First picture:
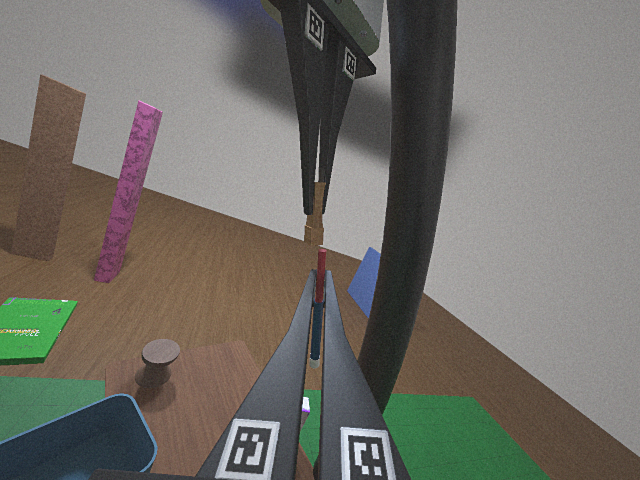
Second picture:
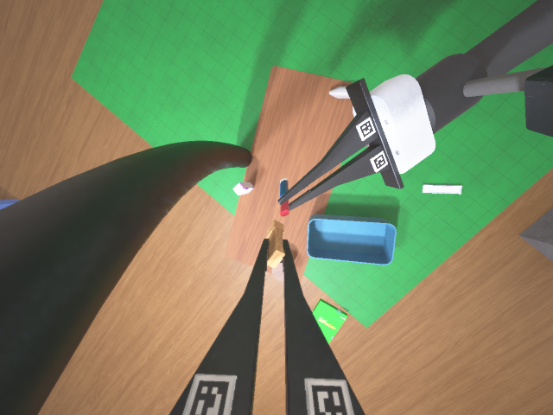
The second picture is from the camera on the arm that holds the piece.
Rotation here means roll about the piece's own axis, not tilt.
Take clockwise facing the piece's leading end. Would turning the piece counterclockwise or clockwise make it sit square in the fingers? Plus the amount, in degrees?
Clockwise, 30 deg
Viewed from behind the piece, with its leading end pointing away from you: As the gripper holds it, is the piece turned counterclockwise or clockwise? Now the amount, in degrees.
Clockwise, 30 deg
